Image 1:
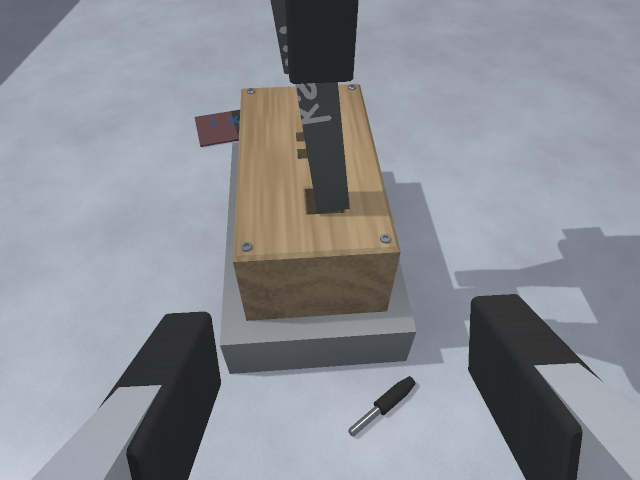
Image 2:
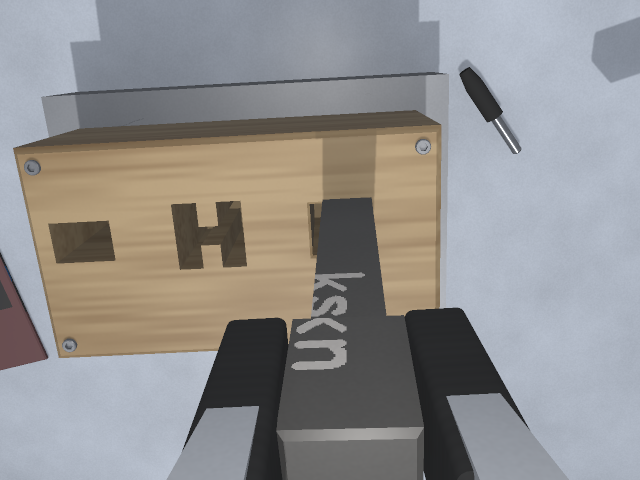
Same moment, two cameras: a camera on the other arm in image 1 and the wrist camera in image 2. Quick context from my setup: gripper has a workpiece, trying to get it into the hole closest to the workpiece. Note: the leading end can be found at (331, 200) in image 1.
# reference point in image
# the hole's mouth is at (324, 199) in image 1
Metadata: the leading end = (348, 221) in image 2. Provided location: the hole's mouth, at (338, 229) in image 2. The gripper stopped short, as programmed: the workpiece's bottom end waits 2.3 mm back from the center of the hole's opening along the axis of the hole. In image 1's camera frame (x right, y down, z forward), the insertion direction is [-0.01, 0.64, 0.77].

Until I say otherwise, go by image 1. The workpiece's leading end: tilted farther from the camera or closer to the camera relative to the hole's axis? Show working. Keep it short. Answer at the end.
If it were straight, the workpiece would be seen about 45° from end-on
It's seen about 46° from end-on
Its back end leans 46 - 45 = 1° farther from the camera, so its leading end points closer to the camera
Answer: Closer
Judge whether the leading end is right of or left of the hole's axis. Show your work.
Leading end at (331, 200), hole at (324, 199)
Gap along the axis ≈ 2.3 mm
Pushed straight in, it lands at (331, 203)
Its miss has a component of 7.7 px right
Scale that way ≈ 2.3 px/mm
Offset = 7.7 / 2.3 = 3.3 mm
Answer: Right
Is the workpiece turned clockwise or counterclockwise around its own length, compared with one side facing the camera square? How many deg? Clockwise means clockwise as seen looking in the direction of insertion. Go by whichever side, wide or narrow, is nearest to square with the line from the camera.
Counterclockwise, 1 degree
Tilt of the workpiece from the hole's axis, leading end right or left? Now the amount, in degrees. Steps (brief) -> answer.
Leading end at (331, 200)
50 mm back along its center line: (318, 96)
If it were straight, that would be at (335, 98)
The difference has a component of 17.7 px left
At about 2.89 px/mm, that's 17.7 / 2.89 = 6.1 mm
Its back end leans asin(6.1 / 50) = 7° that way, so its leading end points right
Answer: Right, 7 degrees
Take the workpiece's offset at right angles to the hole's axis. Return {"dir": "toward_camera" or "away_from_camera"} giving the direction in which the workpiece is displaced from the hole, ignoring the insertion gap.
{"dir": "toward_camera"}
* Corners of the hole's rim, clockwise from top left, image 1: (304, 187), (340, 185), (343, 211), (307, 213)
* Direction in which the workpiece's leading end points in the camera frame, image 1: [0.11, 0.66, 0.75]
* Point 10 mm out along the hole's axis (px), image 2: (339, 239)
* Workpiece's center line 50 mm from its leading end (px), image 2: (349, 316)
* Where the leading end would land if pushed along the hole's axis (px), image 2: (347, 218)
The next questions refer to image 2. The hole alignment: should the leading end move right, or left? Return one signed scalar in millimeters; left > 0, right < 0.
+3.1
